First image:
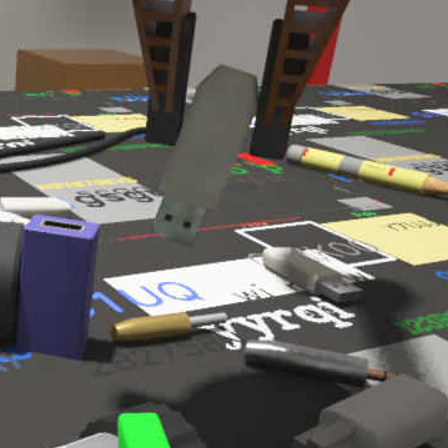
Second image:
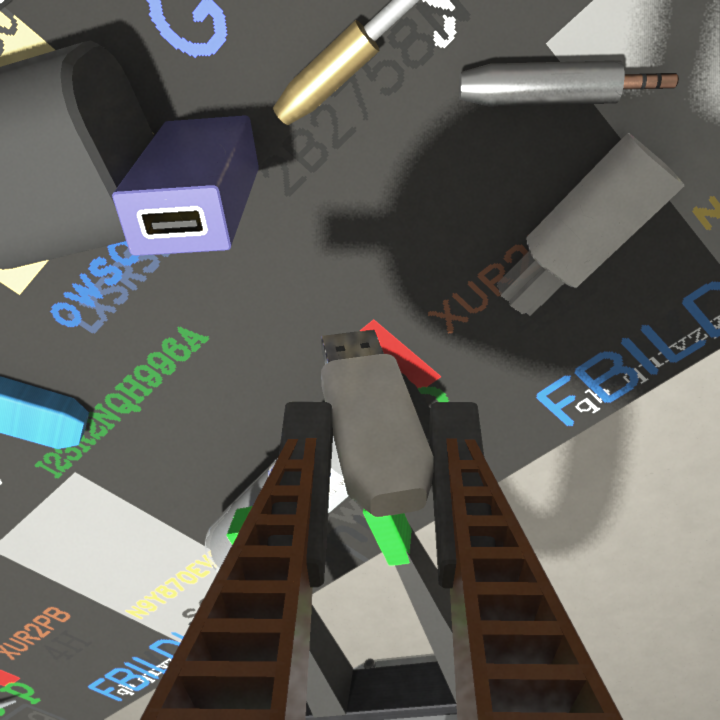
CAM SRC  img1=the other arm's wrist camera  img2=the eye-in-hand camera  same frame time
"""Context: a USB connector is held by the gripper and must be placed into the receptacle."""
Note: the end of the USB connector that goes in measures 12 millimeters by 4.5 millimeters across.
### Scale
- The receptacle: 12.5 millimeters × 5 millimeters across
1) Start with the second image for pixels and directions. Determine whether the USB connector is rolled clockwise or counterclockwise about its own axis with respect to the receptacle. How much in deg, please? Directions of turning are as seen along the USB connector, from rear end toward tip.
4 degrees clockwise

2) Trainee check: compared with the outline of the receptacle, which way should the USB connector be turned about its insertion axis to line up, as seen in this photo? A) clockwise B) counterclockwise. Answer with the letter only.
B

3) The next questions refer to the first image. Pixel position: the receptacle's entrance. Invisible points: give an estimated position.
x=62, y=225

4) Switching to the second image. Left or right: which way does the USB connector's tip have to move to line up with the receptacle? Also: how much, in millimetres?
42.5 mm left

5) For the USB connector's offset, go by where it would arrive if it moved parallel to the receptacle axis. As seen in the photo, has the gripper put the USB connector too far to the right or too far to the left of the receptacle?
It has put it too far to the right.

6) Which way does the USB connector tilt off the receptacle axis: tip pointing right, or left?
left

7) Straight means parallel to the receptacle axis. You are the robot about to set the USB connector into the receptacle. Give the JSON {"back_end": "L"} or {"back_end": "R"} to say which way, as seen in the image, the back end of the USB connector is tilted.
{"back_end": "R"}

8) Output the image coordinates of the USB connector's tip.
x=348, y=340

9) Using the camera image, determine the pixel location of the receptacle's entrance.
x=172, y=222

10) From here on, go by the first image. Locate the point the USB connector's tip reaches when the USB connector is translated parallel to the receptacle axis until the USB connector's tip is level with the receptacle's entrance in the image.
x=166, y=271

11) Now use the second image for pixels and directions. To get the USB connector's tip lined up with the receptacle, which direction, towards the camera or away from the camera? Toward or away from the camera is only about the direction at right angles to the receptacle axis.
towards

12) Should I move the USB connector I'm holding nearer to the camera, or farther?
I should move it nearer.

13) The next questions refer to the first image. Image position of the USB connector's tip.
x=171, y=237

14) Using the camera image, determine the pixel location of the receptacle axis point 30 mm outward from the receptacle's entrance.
x=70, y=134

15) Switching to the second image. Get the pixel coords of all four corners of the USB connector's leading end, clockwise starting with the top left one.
x=320, y=335, x=374, y=328, x=375, y=344, x=321, y=351

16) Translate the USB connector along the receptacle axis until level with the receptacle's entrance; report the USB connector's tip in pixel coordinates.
x=349, y=313

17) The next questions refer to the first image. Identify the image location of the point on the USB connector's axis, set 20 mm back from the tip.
x=198, y=170
